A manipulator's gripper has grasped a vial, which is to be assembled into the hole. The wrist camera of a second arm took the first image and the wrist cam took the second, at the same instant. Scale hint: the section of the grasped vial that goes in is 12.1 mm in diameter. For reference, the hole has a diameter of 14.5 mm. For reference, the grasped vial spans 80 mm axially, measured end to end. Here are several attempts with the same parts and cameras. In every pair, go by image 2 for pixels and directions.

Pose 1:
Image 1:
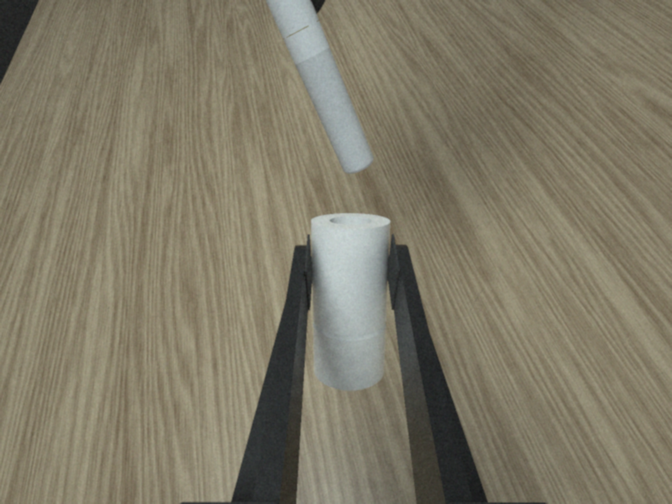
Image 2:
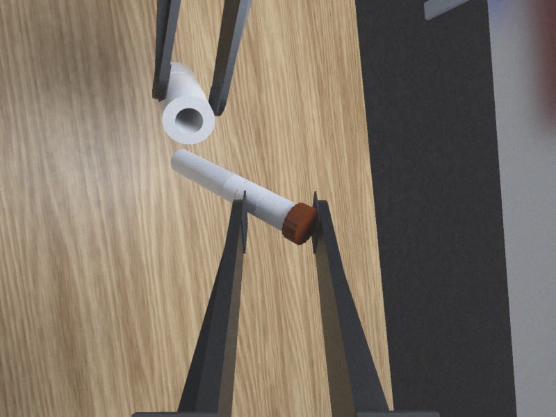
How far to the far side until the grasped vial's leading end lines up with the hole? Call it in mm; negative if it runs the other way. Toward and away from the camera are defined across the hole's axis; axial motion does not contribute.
-11
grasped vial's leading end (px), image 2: (180, 160)

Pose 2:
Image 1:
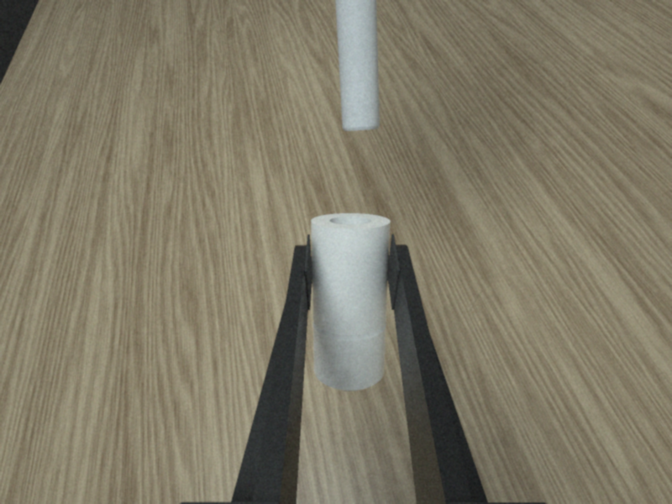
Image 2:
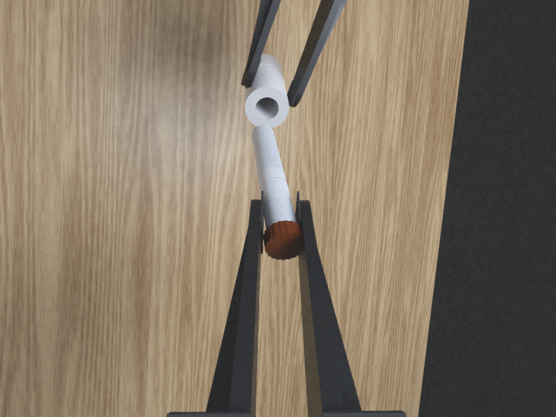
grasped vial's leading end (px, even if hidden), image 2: (262, 133)

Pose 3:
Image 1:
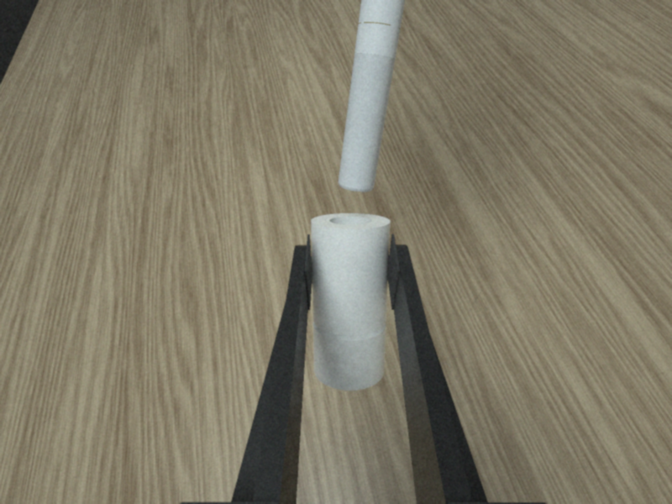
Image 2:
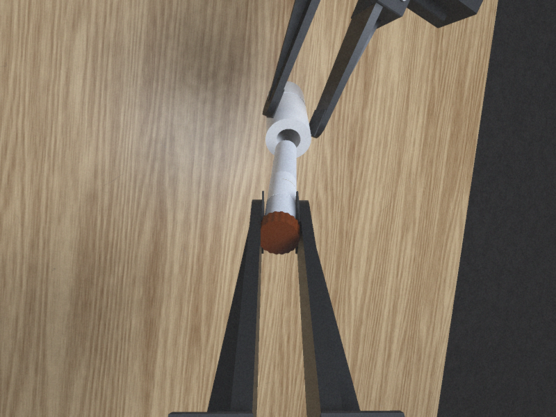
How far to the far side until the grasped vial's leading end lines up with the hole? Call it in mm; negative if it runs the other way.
0
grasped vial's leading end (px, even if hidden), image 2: (285, 149)

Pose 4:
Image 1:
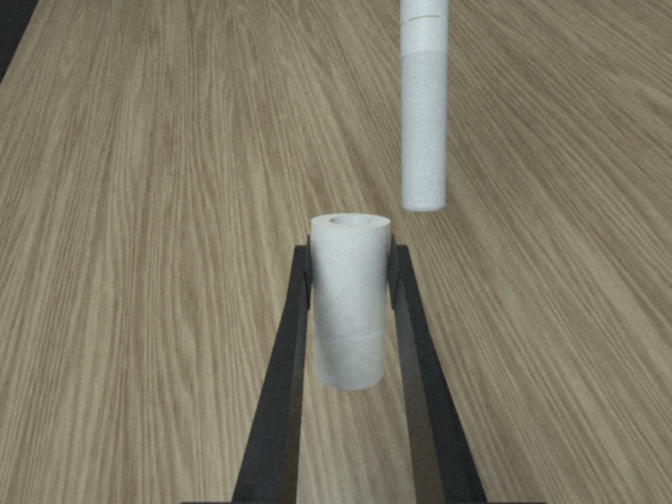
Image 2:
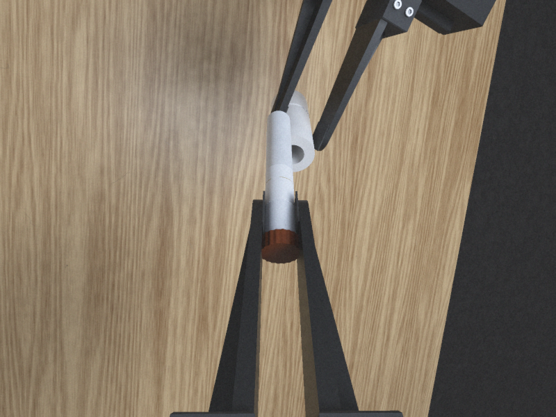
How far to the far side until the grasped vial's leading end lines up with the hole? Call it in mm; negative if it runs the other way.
29
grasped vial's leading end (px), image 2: (278, 119)
